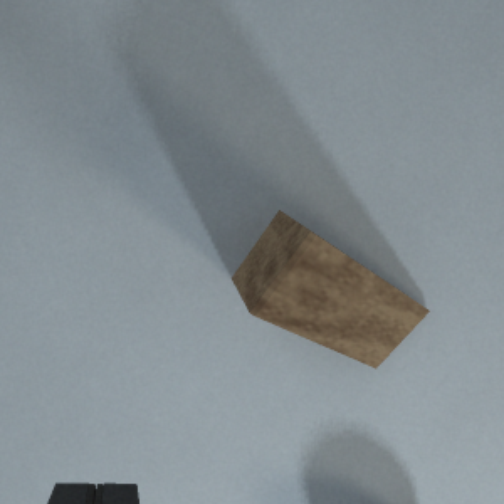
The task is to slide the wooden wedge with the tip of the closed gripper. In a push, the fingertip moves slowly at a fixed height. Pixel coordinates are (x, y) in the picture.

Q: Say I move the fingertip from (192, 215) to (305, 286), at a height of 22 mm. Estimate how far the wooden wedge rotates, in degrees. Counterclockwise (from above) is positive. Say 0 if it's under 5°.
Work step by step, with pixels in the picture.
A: In the picture, it goes mostly right.
The center of mass is at (320, 290). Projected to the push's height, it's at (330, 301).
The push's line passes through the center of mass.
Pushing right, through the center of mass, slides it with almost no turn.
Answer: 0
